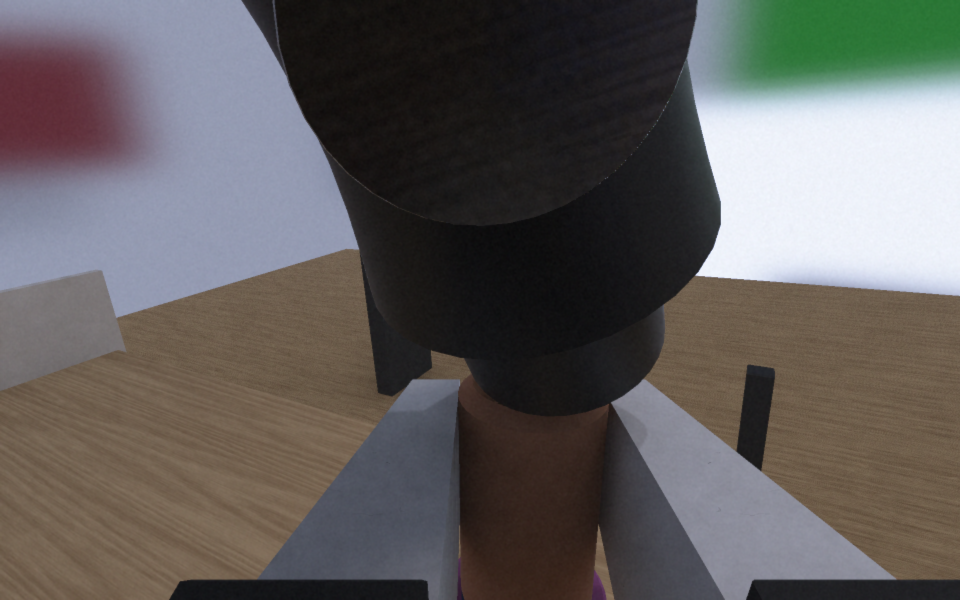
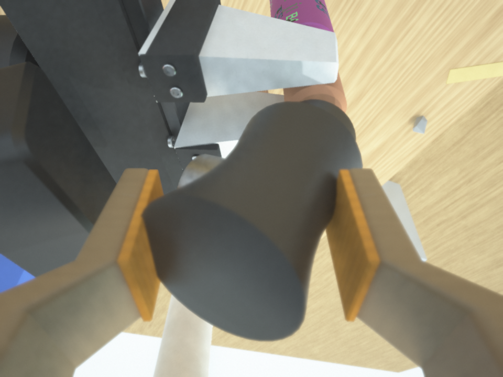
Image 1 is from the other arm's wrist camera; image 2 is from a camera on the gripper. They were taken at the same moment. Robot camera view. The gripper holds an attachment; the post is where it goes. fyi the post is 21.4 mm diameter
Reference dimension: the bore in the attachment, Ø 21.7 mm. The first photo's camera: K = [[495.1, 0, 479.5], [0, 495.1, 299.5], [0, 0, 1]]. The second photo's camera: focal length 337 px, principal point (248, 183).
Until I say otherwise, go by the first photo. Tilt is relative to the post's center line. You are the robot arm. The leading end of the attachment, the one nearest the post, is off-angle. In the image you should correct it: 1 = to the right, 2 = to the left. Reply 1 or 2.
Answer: 2
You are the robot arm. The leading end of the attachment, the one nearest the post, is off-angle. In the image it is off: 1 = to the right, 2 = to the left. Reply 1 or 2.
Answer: 1
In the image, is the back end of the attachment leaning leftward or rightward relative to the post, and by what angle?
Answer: Leftward, 13°
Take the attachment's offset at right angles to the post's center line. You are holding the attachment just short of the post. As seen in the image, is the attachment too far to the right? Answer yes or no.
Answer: Yes
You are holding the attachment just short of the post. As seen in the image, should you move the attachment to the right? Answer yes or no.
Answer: No
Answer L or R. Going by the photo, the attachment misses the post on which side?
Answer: R
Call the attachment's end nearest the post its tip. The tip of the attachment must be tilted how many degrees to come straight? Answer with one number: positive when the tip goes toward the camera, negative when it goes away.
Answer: +28°
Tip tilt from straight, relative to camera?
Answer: 28° away from the camera.
